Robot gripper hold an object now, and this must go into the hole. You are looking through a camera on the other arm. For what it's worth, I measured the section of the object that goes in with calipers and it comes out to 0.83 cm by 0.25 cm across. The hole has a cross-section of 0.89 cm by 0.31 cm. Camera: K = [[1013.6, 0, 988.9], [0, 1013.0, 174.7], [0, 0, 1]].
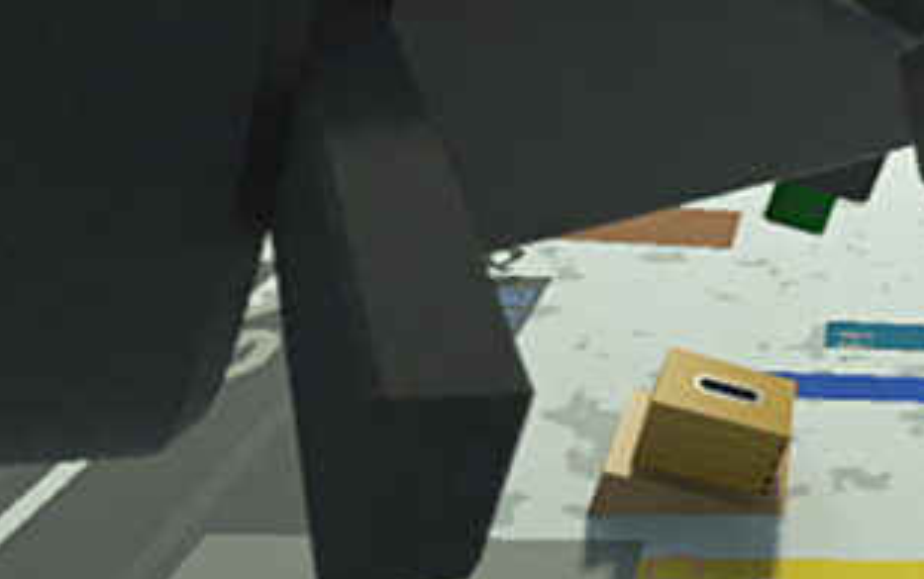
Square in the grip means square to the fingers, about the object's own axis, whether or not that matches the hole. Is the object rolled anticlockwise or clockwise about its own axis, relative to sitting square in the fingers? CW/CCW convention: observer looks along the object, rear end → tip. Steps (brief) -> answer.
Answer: Across its tip, its midline runs from [761, 217] to [822, 234]
Square in the fingers, that would run from [764, 223] to [819, 227]
So it's rolled about 24° clockwise
Answer: Clockwise
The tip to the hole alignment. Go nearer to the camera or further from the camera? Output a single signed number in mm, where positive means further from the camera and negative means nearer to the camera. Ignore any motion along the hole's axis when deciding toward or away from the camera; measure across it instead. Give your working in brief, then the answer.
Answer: Tip at [792, 225], hole at [728, 390]
Gap along the axis ≈ 29.5 mm
Pushed straight in, it lands at [719, 407]
Its miss has a component of 19.0 px nearer to the camera
Scale that way ≈ 4.3 px/mm
Offset = 19.0 / 4.3 = 4.4 mm
Answer: 4.4
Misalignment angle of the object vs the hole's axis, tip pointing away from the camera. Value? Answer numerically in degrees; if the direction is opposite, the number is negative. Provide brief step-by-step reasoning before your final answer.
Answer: If it were straight, the object would be seen about 65° from end-on
It's seen about 65° from end-on
Its rear end leans 65 - 65 = 0°
Answer: 0
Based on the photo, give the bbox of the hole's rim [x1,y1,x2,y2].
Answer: [698, 378, 758, 402]
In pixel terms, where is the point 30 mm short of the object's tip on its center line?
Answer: [878, 13]
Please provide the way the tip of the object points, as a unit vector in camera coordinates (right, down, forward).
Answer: [-0.40, 0.86, 0.31]
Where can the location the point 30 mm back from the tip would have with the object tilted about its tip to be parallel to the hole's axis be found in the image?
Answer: [878, 13]
